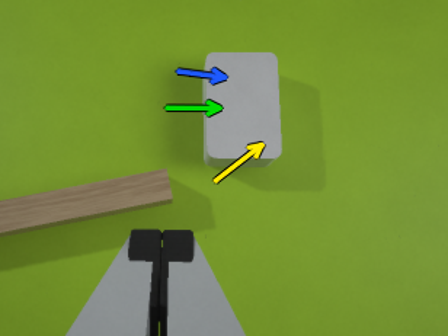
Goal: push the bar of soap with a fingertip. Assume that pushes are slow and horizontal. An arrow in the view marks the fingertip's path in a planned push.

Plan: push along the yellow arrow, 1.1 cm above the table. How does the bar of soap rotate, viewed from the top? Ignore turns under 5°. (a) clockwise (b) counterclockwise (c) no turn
b
